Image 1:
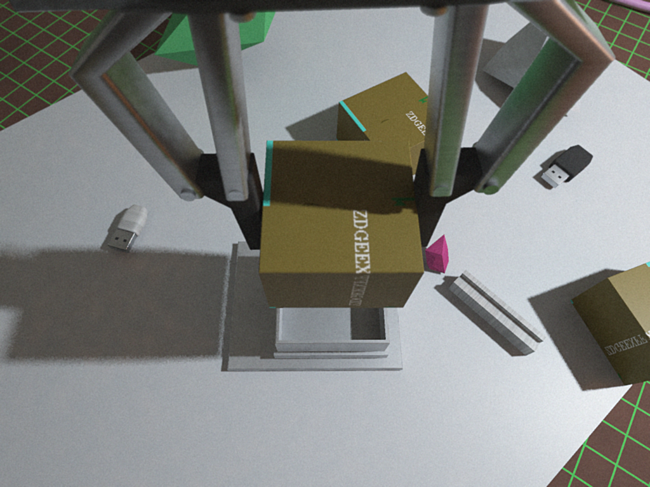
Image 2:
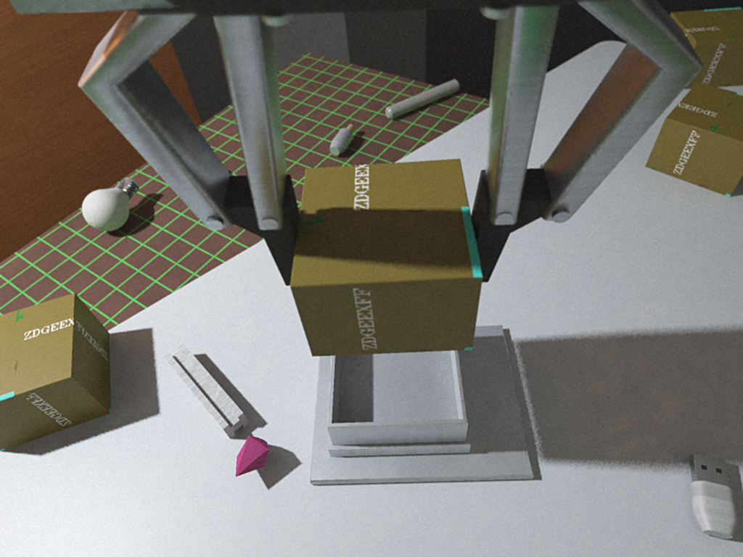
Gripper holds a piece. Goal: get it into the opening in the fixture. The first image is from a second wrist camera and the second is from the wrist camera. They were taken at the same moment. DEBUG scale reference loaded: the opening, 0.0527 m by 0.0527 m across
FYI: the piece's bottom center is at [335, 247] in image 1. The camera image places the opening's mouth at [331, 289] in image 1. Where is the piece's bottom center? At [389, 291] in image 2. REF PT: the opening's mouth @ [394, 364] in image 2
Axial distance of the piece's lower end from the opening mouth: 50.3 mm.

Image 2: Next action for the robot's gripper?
It's lined up and straight, so slide it straight in.
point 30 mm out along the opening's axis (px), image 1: [333, 266]
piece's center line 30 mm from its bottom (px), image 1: [338, 211]
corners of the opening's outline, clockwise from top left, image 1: [282, 243], [379, 243], [385, 339], [278, 340]
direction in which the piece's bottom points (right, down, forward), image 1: [-0.02, 0.43, 0.90]
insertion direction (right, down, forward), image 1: [-0.02, 0.43, 0.90]
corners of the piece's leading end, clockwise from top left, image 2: [322, 243], [454, 236], [472, 350], [312, 357]
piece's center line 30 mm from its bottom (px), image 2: [384, 231]
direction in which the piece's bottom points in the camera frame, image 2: [0.08, 0.64, 0.76]
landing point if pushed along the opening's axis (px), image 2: [395, 364]
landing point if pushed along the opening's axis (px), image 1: [331, 289]
